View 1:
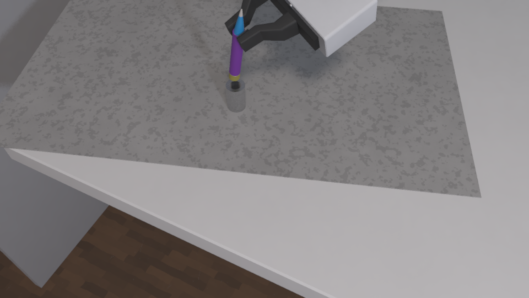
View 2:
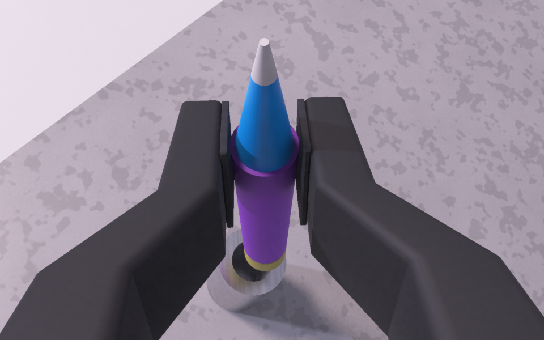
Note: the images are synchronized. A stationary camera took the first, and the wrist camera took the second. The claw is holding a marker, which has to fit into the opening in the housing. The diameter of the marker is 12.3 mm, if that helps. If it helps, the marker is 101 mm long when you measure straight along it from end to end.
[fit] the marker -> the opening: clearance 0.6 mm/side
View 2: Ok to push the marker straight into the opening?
Not yet. Swing the marker's top 12° right, pivoting on its lower end. Move the marker 2 mm left. Then slide it straight in.
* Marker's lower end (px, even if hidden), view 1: (234, 77)
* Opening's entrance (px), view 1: (235, 85)
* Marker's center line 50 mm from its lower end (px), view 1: (237, 46)
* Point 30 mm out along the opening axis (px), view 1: (234, 64)
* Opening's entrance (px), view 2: (252, 260)
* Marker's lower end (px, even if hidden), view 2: (265, 251)
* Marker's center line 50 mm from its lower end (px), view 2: (264, 190)
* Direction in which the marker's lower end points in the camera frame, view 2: [-0.01, 0.41, 0.91]
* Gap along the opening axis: 11 mm
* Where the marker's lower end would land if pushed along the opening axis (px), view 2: (258, 260)
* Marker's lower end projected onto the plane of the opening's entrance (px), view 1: (234, 84)
